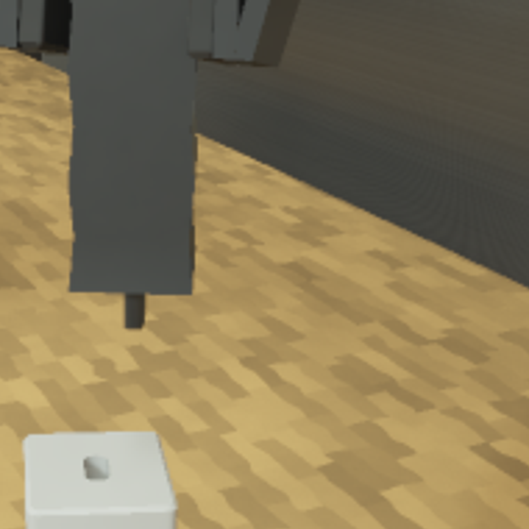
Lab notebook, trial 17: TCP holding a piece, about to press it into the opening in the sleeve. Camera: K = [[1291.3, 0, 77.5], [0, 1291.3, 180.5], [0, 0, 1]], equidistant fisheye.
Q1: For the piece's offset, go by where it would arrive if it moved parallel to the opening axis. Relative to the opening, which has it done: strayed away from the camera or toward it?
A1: toward
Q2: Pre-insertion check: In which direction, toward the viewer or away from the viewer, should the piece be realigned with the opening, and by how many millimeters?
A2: Away from the viewer, 1.1 mm
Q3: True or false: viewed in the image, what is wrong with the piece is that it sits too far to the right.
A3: True
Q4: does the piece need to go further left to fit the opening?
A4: yes
